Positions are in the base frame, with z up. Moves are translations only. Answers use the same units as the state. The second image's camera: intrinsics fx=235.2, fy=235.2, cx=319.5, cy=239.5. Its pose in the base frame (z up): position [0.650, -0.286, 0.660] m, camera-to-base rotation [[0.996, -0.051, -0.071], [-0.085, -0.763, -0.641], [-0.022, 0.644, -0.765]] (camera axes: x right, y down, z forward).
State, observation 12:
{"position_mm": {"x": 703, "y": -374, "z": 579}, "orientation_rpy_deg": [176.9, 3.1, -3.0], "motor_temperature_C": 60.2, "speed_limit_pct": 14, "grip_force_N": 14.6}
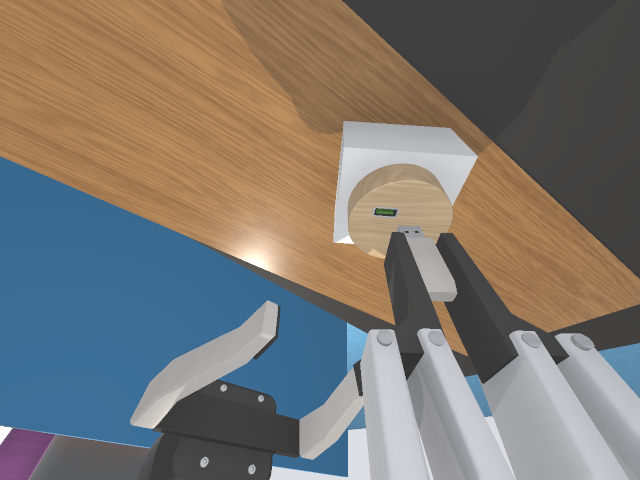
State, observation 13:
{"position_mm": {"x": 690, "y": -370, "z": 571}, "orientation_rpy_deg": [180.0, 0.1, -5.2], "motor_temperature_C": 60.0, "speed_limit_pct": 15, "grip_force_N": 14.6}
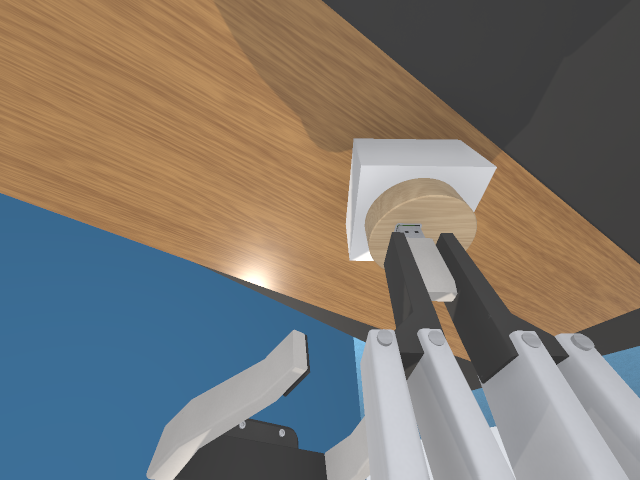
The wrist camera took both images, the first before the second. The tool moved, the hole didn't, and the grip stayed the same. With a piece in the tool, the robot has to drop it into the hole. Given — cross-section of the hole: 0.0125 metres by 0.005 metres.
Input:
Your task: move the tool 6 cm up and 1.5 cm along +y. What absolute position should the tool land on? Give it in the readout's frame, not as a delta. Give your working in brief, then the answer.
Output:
Now at {"x": 690, "y": -370, "z": 571}
Move by {"x": 0, "y": 15, "z": 60}
x: 690 + 0 = 690
y: -370 + 15 = -355
z: 571 + 60 = 631
Answer: {"x": 690, "y": -355, "z": 631}

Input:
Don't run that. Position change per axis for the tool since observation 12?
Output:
{"x": -13, "y": 4, "z": -8}

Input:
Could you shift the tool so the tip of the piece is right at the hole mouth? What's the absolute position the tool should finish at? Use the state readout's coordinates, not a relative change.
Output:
{"x": 690, "y": -370, "z": 571}
